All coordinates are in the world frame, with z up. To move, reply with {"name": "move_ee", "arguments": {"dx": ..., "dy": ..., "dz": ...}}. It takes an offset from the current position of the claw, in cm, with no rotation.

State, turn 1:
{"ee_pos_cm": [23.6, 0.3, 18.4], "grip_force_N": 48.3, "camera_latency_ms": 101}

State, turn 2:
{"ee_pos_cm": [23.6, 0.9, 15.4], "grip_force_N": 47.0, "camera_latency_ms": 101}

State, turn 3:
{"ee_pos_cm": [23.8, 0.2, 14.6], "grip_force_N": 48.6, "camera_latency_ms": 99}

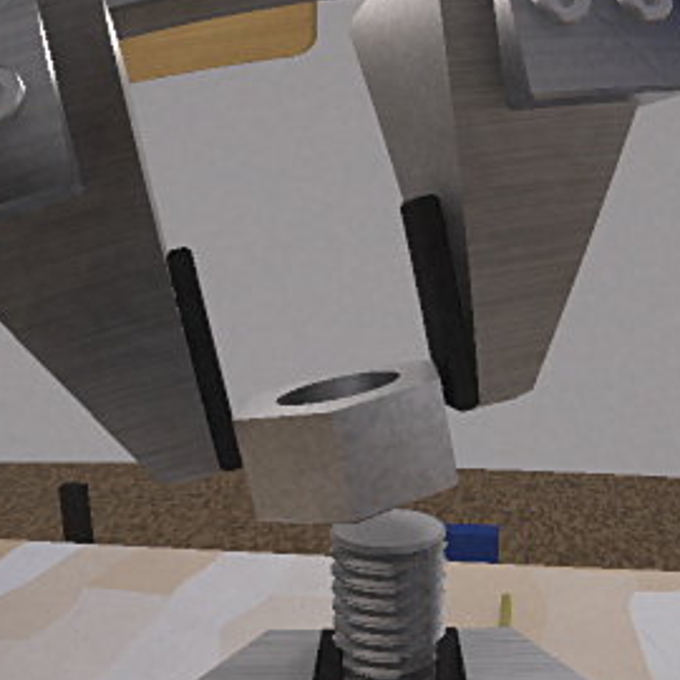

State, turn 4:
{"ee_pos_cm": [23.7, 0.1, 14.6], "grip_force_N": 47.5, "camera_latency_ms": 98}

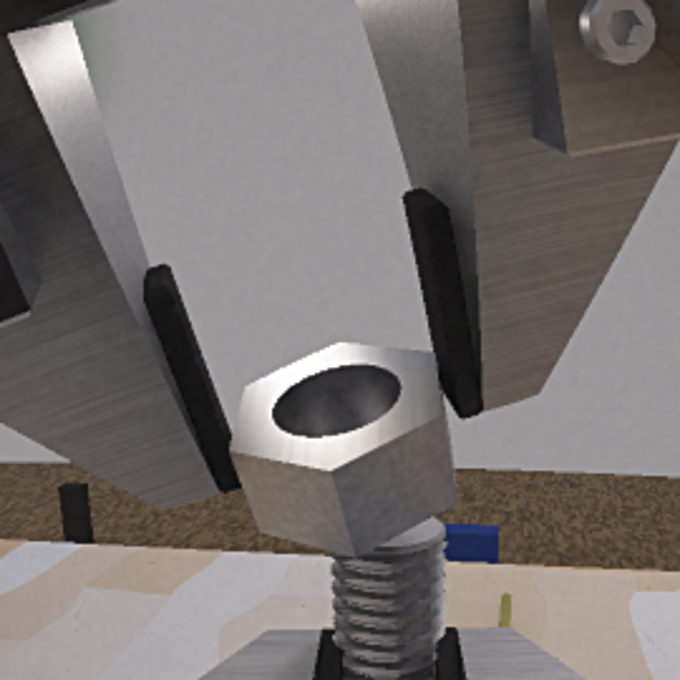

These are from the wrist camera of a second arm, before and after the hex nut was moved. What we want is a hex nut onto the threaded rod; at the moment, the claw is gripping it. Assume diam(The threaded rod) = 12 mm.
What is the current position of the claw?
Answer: [23.7, 0.1, 14.6]
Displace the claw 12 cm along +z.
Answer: {"name": "move_ee", "arguments": {"dx": 0.0, "dy": 0.0, "dz": 12.0}}
